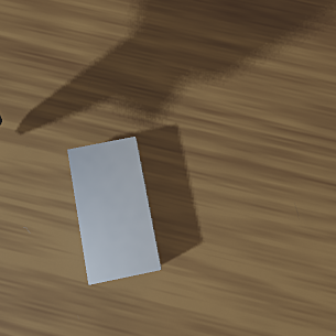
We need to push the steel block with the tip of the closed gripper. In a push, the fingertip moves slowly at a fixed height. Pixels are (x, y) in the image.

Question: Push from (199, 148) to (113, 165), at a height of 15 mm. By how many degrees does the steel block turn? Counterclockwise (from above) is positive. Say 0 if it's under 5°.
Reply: 27
